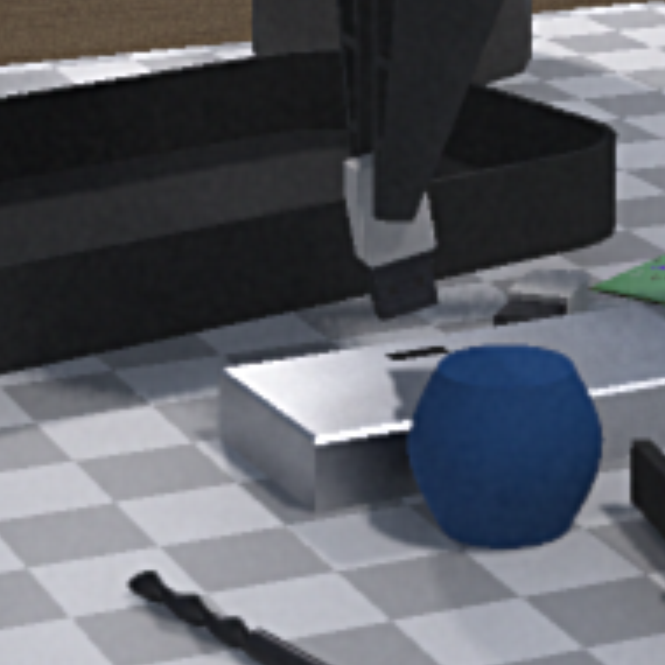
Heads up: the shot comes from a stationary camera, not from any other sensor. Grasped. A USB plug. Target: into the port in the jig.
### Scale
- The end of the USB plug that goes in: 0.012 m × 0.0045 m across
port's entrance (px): (418, 353)
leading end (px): (407, 309)
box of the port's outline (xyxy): [384, 345, 452, 361]
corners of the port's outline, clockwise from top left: (384, 354), (441, 345), (452, 352), (394, 361)
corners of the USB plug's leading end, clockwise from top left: (374, 315), (431, 297), (439, 304), (382, 322)
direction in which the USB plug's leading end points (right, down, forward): [0.16, 0.94, 0.29]
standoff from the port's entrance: 7.9 mm
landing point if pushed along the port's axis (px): (407, 348)
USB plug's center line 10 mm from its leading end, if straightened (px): (406, 259)

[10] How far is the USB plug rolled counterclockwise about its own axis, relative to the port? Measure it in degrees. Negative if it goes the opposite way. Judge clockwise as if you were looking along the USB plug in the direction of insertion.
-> -5.1

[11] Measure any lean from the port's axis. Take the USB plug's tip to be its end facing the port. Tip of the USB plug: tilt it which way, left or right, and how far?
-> 9.5° to the left

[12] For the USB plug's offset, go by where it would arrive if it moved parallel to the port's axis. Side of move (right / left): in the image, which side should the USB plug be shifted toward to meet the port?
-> Right
